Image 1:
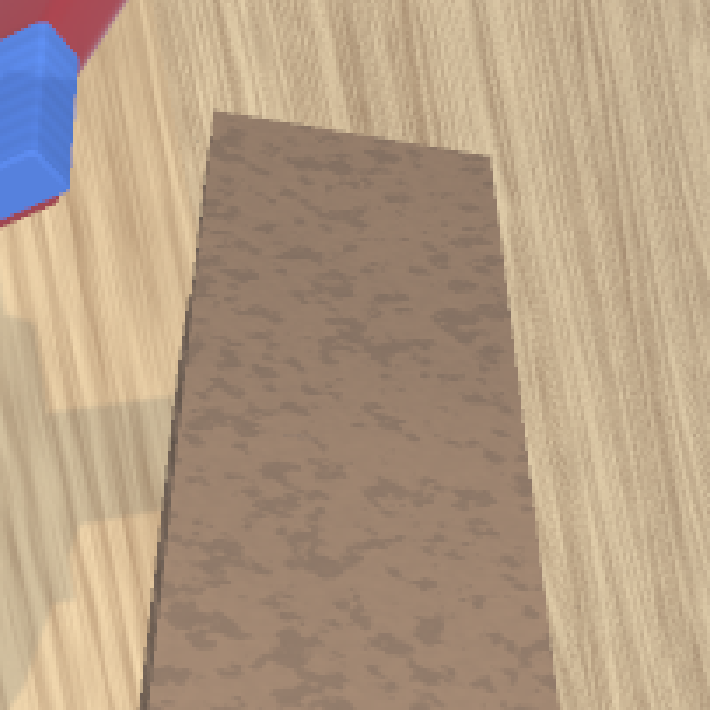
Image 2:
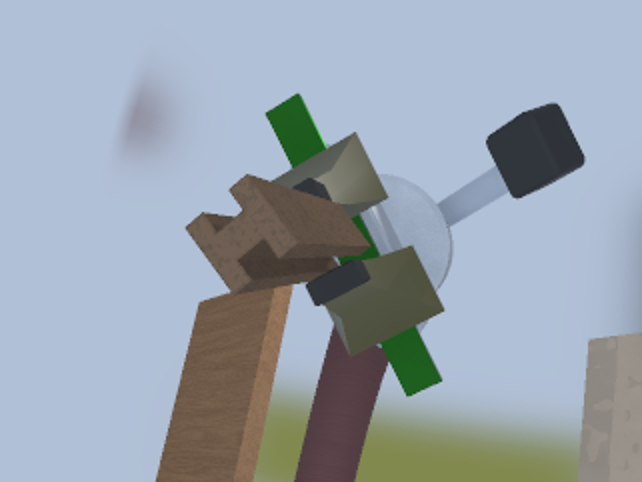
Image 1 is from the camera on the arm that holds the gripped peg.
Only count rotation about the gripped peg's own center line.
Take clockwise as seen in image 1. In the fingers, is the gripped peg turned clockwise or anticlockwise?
Clockwise
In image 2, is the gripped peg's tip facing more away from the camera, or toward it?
Toward
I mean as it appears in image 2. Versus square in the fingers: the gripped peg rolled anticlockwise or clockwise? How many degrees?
Anticlockwise, 10°
